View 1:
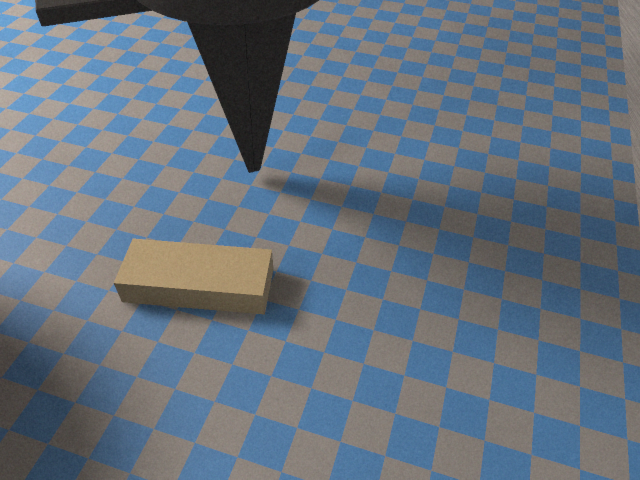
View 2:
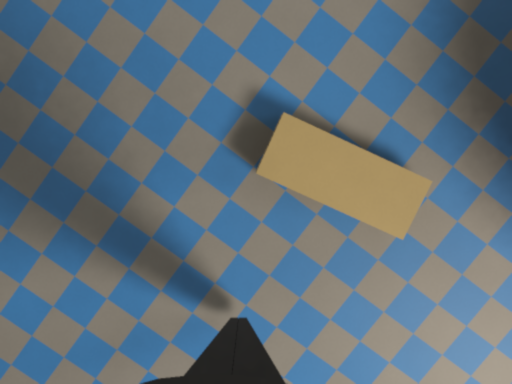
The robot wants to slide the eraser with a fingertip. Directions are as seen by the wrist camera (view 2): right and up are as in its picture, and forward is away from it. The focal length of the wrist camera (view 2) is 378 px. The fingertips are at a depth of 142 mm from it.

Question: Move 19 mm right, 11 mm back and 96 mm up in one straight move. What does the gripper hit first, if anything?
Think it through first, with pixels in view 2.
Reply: Path of the gripper's tip: (238, 322) to (292, 58)
Height above the table: 6 mm to 6 mm
After 52 mm, a finger hits the eraser at (277, 181).
Answer: The eraser

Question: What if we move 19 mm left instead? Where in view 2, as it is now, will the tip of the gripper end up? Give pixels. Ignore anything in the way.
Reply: (187, 323)

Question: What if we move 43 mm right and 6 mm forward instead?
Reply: (350, 317)
